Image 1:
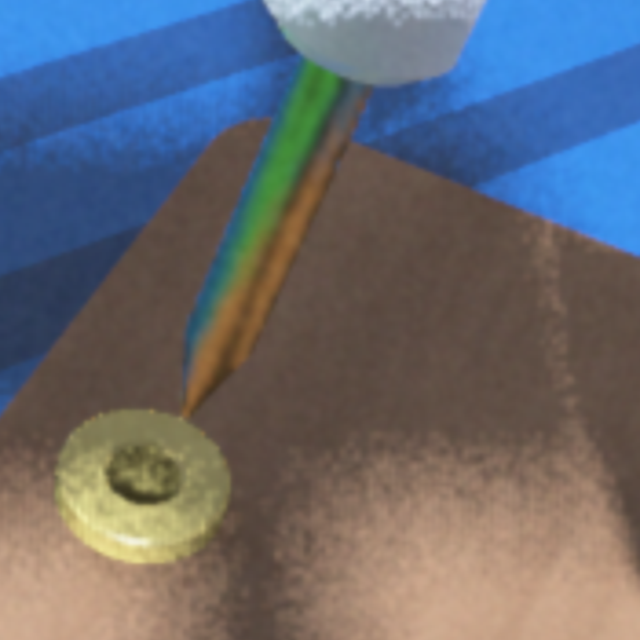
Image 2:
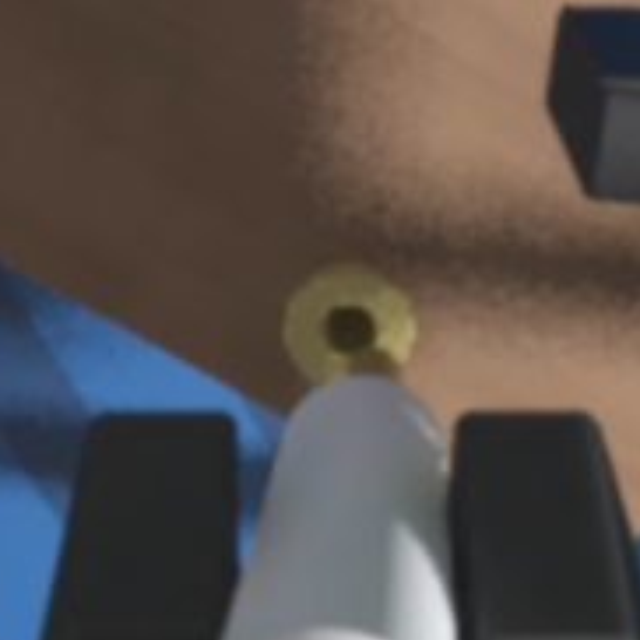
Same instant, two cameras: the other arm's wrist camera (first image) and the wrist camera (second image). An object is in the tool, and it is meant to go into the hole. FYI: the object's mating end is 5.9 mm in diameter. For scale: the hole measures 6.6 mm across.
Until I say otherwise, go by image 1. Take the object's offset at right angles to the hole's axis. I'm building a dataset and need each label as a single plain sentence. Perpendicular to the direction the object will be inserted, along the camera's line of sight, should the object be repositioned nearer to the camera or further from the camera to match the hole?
It should be repositioned further from the camera.

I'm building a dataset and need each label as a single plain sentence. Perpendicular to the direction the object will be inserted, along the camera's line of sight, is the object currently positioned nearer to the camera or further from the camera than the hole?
It is positioned nearer to the camera.

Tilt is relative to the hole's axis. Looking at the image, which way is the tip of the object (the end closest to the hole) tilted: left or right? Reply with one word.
left

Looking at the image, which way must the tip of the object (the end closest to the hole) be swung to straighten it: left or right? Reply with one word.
right

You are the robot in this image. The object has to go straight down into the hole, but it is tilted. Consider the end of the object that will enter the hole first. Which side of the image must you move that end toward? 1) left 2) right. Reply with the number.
2

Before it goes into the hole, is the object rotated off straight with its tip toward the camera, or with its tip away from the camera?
It's rotated with its tip toward the camera.

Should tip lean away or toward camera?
away

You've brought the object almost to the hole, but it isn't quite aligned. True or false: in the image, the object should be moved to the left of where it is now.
True
